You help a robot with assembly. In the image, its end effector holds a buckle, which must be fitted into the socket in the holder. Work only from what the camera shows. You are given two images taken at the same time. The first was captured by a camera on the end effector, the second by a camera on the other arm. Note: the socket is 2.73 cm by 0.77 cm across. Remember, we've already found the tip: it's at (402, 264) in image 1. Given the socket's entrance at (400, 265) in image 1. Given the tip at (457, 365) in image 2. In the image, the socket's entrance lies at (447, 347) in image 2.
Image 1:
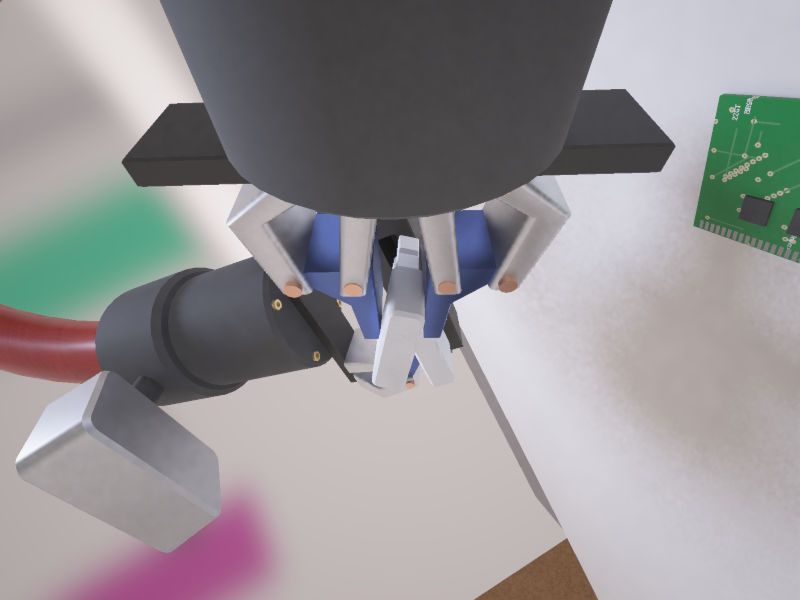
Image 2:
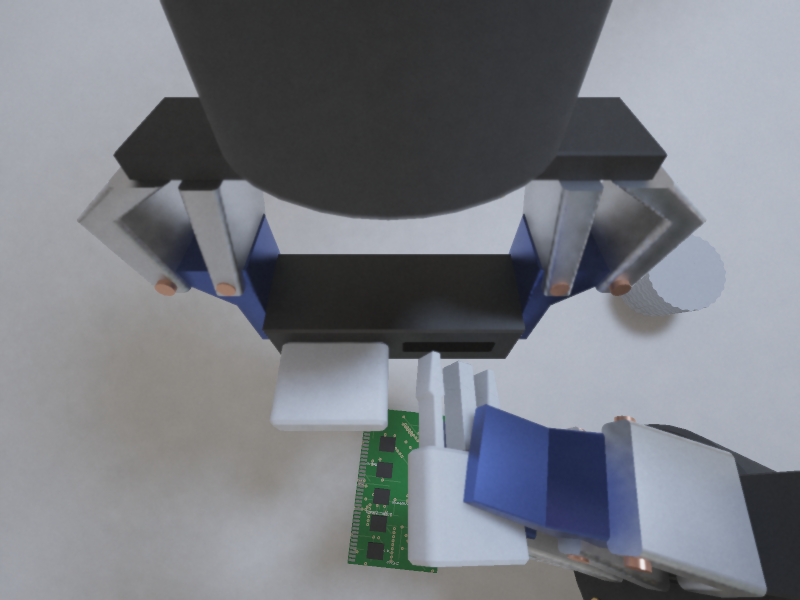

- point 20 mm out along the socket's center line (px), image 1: (399, 294)
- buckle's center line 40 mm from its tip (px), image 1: (397, 336)
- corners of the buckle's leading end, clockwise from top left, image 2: (417, 359), (432, 351), (494, 371), (477, 377)
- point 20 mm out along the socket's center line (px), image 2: (452, 415)
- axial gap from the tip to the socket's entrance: 5 mm
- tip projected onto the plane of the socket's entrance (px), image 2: (455, 350)
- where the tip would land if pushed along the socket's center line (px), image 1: (403, 258)
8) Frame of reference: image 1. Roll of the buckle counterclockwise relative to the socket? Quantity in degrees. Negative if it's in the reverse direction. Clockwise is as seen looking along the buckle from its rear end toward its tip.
-34
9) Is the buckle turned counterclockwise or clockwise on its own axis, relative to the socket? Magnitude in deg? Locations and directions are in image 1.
clockwise, 34°
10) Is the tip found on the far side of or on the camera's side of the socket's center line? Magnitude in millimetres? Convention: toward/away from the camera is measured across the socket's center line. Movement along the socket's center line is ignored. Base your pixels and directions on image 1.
camera's side, 3 mm
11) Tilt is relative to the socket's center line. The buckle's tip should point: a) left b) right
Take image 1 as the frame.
a
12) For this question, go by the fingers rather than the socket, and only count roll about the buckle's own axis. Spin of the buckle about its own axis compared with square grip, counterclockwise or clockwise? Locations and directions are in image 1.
clockwise
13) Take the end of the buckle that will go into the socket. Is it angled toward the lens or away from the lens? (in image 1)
Toward the lens
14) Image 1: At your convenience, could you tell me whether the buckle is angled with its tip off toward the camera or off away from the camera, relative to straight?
Toward
